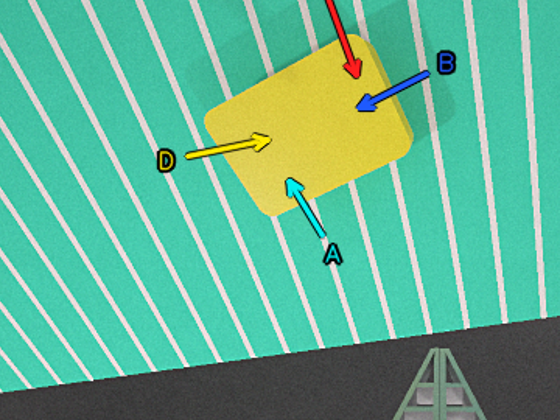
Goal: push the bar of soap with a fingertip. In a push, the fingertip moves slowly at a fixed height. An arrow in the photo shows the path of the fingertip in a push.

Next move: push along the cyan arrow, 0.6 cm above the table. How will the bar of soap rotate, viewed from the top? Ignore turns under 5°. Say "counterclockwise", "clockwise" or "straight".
clockwise
